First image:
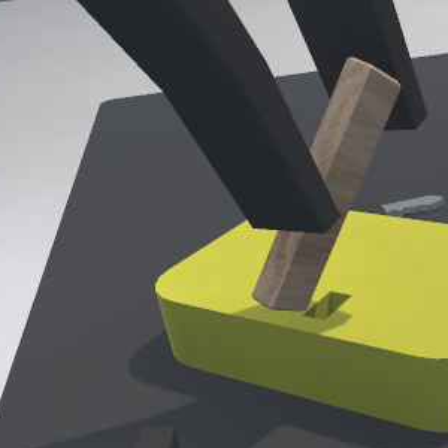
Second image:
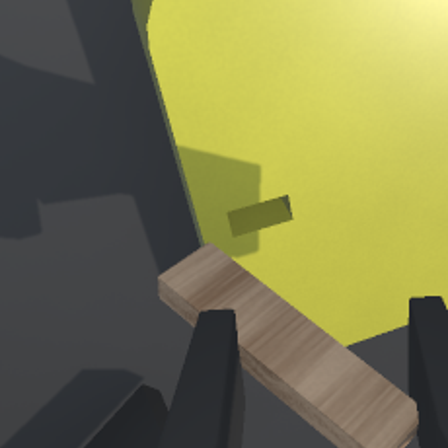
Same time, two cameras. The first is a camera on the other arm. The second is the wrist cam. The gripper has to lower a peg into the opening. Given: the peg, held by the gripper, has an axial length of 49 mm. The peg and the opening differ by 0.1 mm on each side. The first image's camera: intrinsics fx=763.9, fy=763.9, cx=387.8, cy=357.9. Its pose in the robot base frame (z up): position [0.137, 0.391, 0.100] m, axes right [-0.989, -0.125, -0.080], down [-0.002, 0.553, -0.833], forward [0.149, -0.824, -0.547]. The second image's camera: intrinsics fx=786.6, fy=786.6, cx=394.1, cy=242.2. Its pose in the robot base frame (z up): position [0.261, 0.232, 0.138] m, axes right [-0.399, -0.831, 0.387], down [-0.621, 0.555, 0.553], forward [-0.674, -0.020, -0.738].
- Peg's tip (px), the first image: (278, 305)
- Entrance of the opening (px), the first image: (327, 305)
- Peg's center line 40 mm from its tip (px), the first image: (358, 114)
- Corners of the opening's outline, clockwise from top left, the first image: (301, 315), (330, 291), (352, 295), (324, 320)
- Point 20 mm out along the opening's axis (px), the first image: (315, 221)
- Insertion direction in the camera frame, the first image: [0.08, 0.83, 0.55]
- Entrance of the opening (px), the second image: (260, 216)
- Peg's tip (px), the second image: (182, 267)
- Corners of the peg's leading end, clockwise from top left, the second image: (158, 275), (205, 243), (205, 260), (159, 292)
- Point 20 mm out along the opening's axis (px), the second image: (292, 279)
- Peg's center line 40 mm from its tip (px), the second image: (360, 410)
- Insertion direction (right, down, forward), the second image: [-0.39, -0.55, 0.74]
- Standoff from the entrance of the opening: 8.5 mm
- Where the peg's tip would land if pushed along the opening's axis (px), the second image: (173, 240)
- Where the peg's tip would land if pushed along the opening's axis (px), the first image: (285, 341)
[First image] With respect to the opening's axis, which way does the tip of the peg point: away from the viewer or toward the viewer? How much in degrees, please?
Toward, 13°
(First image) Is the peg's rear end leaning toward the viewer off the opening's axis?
No
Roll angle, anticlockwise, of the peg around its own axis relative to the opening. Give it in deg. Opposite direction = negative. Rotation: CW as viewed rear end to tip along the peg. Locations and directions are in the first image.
-6
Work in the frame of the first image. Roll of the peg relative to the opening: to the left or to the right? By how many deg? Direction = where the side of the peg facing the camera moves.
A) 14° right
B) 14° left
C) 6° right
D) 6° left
D
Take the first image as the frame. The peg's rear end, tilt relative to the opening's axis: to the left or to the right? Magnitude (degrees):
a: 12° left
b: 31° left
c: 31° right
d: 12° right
c
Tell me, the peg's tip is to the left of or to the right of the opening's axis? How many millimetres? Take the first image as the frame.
Left, 10.1 mm
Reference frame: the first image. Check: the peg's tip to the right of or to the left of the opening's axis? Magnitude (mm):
Left, 10.1 mm
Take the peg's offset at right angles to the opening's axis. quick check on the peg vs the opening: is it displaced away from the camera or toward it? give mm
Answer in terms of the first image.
toward the camera, 12.6 mm
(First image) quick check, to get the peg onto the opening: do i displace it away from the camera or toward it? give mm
away from the camera, 12.6 mm
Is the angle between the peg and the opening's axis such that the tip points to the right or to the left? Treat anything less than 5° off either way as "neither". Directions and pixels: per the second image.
Left
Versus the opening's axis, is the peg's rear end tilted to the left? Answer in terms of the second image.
No
